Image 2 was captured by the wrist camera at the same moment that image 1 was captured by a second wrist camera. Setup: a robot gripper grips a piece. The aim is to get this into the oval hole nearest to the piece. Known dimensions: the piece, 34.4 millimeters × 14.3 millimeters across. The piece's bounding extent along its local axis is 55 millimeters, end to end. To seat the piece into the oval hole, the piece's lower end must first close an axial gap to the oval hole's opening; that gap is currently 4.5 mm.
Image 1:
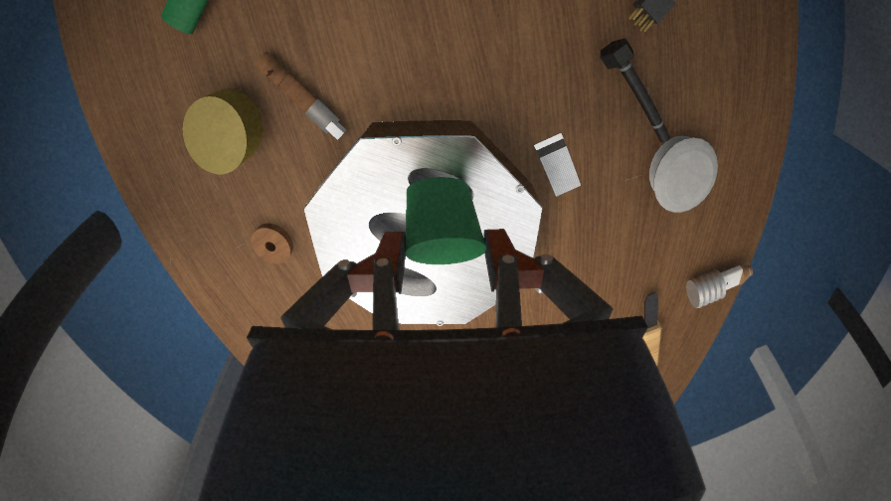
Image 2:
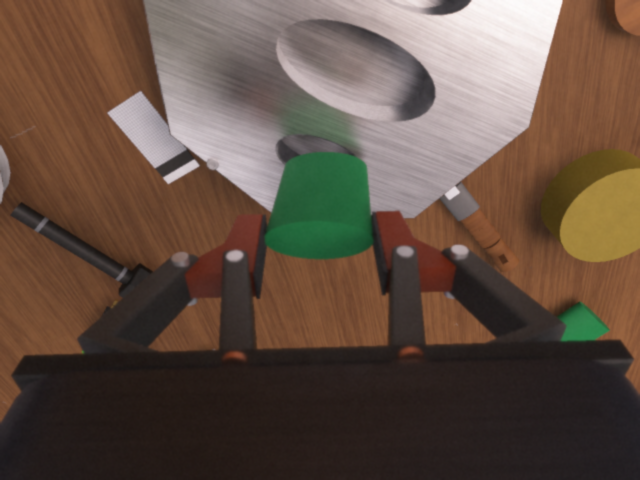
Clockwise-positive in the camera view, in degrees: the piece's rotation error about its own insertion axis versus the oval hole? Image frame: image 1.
-23.4°
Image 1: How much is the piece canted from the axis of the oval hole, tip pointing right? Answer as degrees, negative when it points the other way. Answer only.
-5.5
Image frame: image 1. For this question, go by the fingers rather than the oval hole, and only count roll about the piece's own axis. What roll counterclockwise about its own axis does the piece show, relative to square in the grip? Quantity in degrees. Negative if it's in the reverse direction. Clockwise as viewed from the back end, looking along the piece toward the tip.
0.0
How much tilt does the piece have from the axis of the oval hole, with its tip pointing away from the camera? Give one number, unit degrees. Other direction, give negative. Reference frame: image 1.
-1.5
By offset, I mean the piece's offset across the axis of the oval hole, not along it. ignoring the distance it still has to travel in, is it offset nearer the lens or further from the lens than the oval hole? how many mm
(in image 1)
nearer the lens, 1.2 mm
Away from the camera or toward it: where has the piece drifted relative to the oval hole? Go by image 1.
Toward it
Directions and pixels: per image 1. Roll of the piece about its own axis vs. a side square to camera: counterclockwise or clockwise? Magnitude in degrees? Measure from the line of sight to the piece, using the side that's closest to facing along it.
clockwise, 5.0°
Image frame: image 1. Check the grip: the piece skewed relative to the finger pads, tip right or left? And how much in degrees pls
left, 3.9°
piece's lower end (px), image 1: [437, 188]
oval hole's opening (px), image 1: [441, 187]
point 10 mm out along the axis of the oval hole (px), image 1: [440, 195]
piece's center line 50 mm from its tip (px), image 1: [445, 243]
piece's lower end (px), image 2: [325, 168]
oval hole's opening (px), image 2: [320, 160]
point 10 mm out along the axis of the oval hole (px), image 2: [321, 171]
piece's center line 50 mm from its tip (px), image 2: [319, 231]
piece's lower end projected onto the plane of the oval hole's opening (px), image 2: [325, 163]
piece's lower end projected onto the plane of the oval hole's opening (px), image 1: [437, 185]
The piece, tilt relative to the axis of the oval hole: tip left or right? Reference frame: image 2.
right
